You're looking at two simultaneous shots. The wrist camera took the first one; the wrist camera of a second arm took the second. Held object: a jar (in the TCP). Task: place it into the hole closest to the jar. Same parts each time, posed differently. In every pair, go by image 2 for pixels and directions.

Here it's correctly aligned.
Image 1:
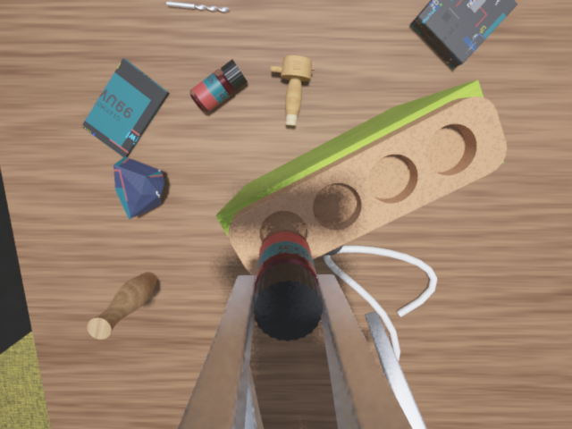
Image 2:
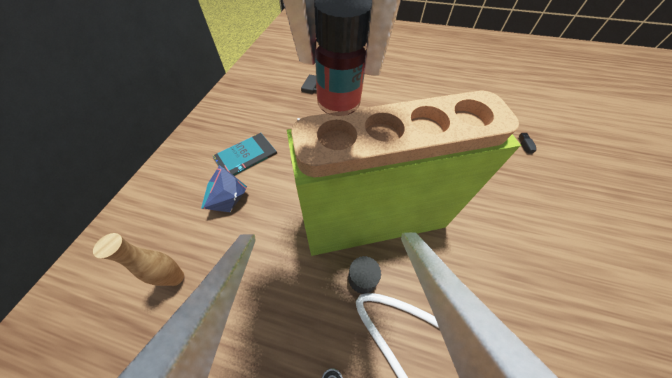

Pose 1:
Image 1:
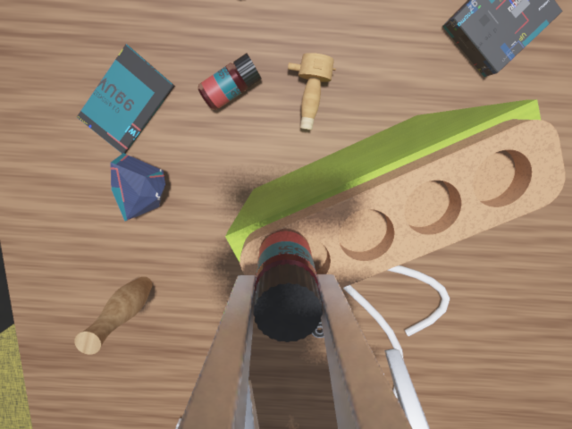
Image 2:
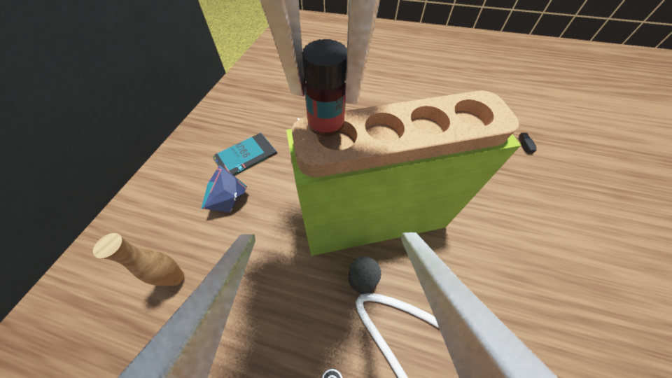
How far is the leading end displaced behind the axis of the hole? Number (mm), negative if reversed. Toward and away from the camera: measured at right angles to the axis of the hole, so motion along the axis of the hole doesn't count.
7
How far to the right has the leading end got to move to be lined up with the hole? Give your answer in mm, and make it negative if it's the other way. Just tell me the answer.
7
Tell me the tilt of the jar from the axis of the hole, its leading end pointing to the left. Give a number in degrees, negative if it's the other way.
0.0
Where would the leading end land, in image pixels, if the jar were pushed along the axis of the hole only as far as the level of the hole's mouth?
(325, 124)
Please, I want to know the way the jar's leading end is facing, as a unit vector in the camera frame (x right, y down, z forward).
[0.00, 0.50, 0.87]
